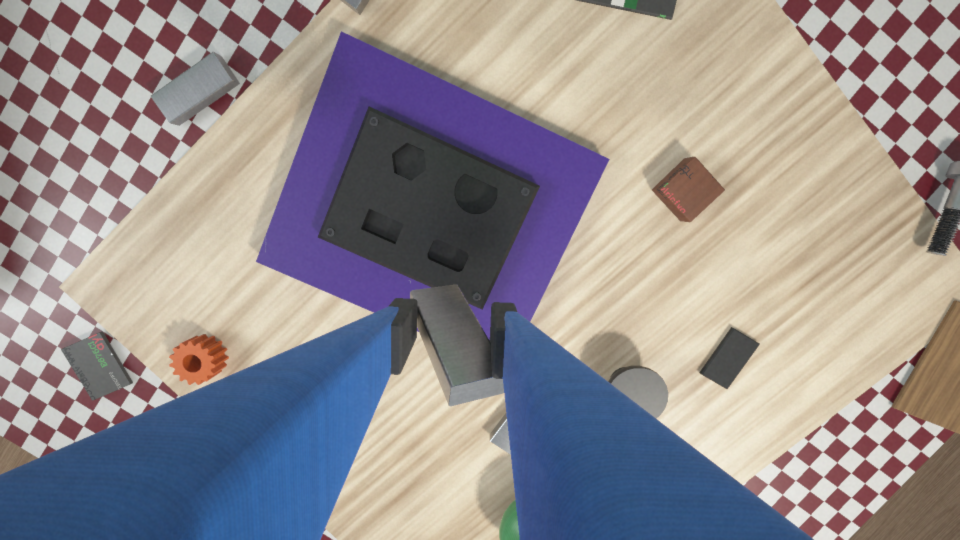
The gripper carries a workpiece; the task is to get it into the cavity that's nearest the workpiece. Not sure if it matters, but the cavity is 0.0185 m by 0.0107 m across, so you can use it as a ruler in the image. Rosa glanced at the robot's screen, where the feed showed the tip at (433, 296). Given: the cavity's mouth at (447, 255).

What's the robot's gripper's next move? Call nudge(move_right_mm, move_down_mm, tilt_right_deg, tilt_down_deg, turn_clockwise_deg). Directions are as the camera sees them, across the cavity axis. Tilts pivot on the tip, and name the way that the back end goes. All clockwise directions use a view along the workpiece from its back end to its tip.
nudge(-1.2, -2.5, -22, -26, 22)
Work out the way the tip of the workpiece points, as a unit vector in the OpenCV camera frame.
[-0.37, -0.56, 0.74]
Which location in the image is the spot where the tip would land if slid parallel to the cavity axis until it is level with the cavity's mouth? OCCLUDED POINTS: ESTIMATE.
(450, 260)
